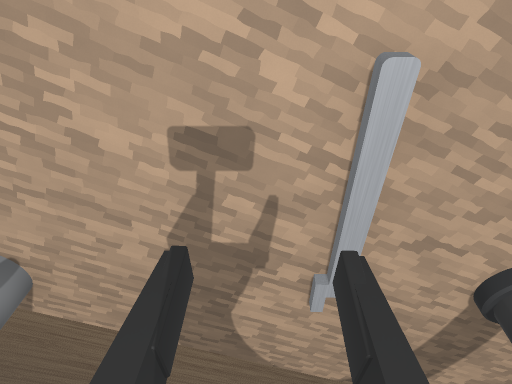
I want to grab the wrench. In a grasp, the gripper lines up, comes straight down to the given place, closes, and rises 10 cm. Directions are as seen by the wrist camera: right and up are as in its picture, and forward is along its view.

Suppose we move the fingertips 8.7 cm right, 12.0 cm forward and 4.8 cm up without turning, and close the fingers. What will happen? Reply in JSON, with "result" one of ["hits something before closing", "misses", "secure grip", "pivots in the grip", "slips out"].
{"result": "pivots in the grip"}

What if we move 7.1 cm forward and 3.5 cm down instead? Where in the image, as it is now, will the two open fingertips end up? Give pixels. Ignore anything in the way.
(216, 290) and (305, 293)

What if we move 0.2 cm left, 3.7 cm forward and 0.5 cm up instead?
(202, 235) and (311, 238)

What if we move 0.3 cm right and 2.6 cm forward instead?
(210, 249) and (328, 252)

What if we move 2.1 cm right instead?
(244, 262) and (390, 267)

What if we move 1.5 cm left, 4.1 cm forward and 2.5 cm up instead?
(179, 197) and (285, 199)

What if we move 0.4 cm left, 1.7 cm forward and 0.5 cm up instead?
(189, 241) and (316, 244)

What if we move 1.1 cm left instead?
(162, 262) and (306, 267)

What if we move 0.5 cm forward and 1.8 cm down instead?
(193, 304) and (332, 309)
